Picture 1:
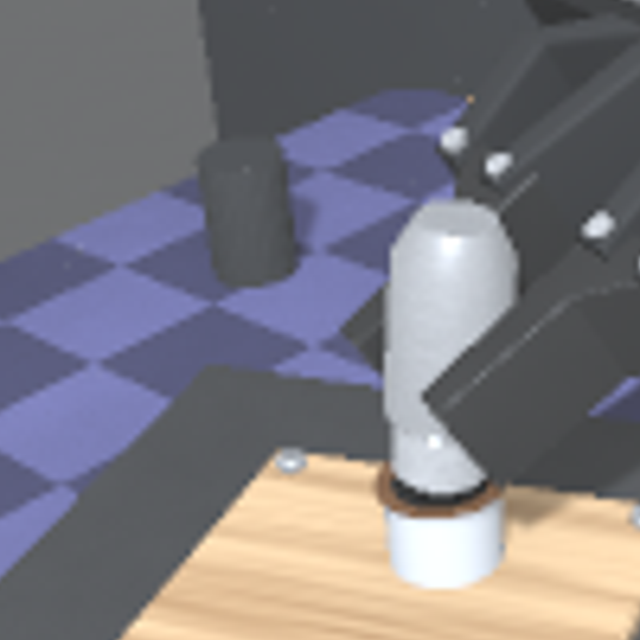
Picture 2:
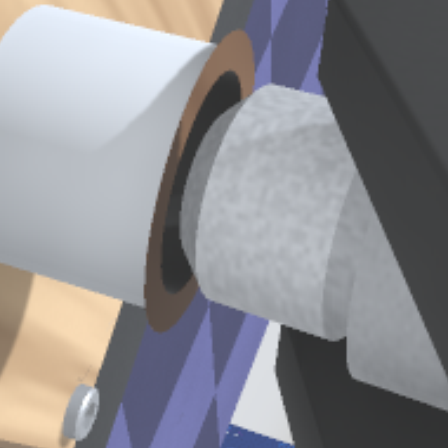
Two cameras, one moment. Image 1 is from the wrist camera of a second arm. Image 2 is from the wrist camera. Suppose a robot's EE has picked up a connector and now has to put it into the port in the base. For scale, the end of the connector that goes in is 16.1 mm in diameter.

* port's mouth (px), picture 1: (440, 481)
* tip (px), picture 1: (439, 477)
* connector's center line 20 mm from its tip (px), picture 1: (446, 375)
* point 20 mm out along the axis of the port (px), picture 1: (431, 378)
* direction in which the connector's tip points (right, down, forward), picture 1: [-0.07, 0.86, 0.50]
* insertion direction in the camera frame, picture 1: [0.07, 0.87, 0.49]
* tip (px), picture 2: (215, 185)
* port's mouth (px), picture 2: (202, 183)
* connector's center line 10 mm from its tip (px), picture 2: (345, 222)
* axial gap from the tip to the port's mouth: 0.9 mm
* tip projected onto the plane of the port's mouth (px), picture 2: (203, 182)
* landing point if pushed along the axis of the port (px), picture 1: (439, 481)
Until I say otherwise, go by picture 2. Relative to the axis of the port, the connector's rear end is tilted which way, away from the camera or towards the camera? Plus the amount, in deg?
8° towards
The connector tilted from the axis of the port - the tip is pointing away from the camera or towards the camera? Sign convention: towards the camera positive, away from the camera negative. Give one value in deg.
-8
